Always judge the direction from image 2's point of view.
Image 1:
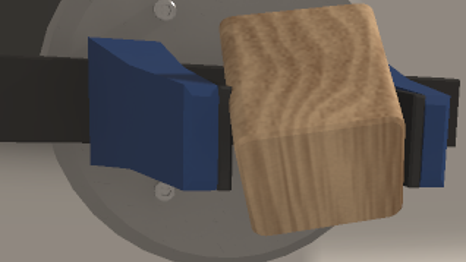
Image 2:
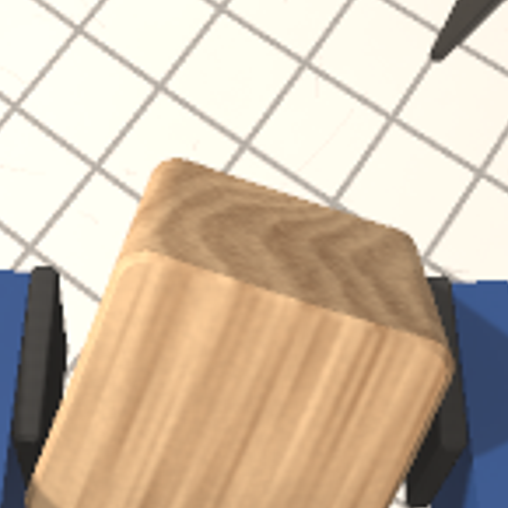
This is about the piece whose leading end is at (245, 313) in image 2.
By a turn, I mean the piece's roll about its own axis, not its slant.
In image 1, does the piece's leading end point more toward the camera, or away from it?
toward
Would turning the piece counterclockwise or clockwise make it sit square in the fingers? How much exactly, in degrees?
counterclockwise, 17°
